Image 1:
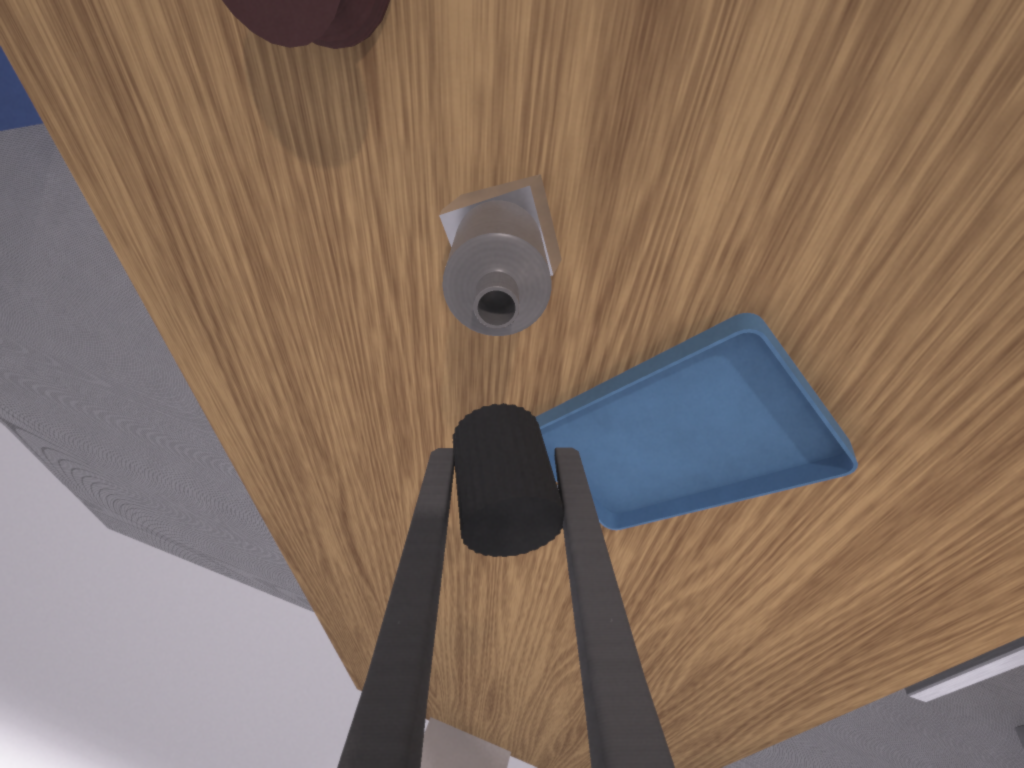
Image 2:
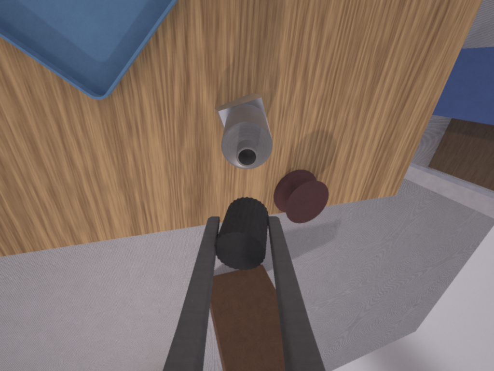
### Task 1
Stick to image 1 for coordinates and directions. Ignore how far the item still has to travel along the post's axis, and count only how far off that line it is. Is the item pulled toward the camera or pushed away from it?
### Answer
pushed

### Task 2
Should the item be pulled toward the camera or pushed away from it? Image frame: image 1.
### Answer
pulled

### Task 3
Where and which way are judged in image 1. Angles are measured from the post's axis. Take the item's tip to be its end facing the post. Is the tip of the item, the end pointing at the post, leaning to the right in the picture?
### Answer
No

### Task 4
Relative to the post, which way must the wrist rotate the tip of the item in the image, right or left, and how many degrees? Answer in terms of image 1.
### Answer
Right, 9 degrees

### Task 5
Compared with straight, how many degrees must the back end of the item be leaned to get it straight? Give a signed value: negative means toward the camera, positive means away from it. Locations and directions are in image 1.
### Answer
-5°

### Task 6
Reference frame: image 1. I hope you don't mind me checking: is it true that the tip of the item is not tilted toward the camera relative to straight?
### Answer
No

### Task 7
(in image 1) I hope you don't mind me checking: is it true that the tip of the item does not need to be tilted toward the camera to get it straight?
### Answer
Yes

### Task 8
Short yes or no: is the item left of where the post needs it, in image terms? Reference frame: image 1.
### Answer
No

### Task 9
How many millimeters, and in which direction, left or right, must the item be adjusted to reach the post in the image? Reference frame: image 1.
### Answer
1.2 mm, left
